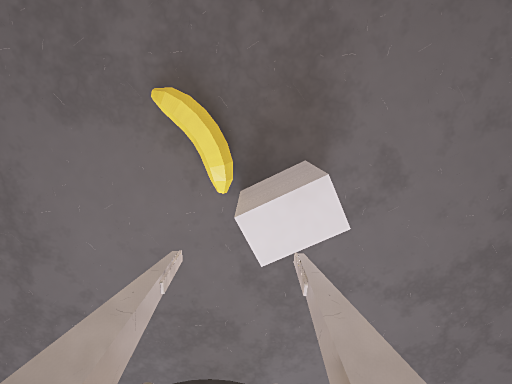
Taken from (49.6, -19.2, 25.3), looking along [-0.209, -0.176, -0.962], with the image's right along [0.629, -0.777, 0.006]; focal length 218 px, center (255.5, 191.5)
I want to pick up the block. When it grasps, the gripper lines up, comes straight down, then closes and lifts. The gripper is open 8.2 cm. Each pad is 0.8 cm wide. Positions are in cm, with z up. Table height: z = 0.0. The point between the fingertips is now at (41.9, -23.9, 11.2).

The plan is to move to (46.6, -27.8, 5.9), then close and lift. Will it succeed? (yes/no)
no

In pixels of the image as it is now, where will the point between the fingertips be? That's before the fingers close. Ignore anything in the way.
(304, 215)

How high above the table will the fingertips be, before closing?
5.9 cm
